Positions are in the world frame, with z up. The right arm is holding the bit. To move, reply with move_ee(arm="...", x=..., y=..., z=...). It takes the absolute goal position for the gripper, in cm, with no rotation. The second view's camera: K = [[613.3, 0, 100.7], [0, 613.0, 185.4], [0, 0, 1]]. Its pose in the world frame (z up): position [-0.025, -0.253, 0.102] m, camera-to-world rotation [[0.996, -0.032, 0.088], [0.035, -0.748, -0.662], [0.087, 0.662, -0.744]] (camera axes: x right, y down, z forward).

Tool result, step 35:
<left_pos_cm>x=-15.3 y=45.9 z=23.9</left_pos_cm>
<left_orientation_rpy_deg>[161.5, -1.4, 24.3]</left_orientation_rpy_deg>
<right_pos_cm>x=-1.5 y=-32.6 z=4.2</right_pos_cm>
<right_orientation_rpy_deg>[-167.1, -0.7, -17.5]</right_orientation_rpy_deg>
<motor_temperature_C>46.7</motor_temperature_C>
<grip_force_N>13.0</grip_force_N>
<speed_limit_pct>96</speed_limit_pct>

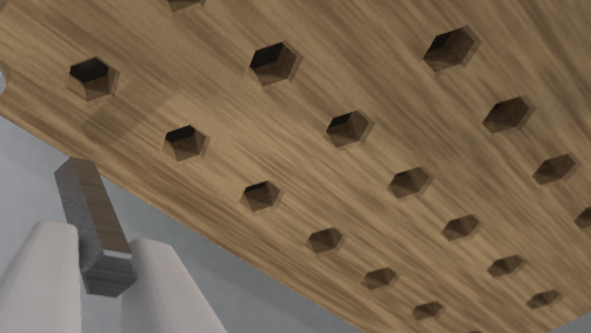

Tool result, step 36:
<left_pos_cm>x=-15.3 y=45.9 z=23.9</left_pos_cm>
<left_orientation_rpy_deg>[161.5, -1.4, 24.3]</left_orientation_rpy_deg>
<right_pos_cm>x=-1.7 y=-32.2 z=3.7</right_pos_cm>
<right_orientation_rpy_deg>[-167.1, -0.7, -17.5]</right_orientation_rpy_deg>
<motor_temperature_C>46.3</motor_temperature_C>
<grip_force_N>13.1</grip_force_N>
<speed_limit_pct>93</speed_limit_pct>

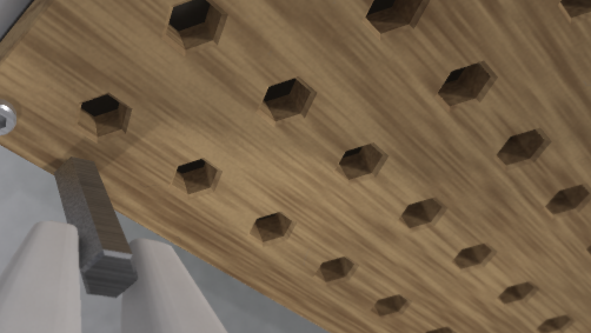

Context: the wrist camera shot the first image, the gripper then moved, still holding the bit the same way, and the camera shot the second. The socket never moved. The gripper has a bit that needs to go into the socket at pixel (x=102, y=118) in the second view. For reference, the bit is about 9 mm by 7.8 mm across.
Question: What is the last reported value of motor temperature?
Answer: 46.3 C
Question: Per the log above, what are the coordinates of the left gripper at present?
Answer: x=-15.3 y=45.9 z=23.9
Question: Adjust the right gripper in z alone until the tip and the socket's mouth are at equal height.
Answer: move_ee(arm="right", x=-1.7, y=-32.2, z=3.4)
